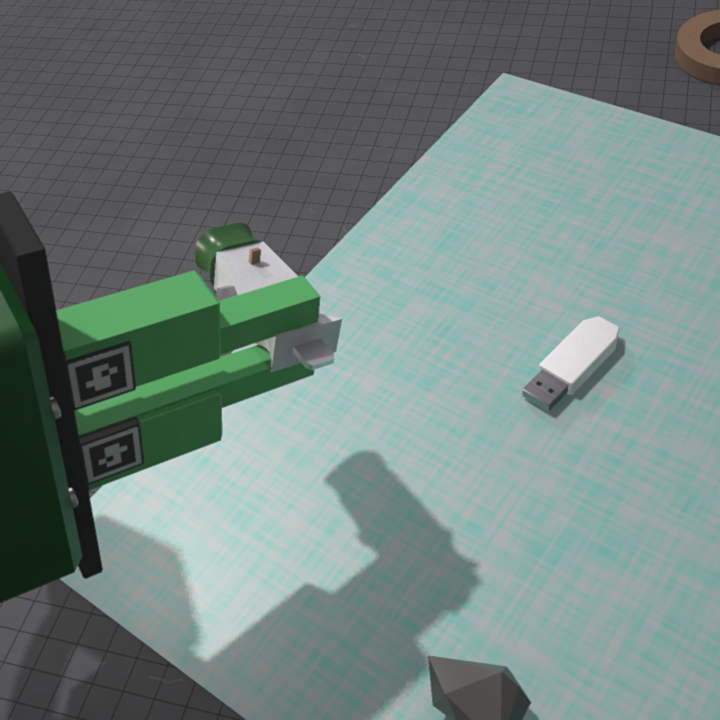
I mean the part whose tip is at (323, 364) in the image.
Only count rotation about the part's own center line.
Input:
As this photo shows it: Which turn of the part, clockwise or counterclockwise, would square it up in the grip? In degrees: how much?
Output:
Counterclockwise, 4.8 degrees
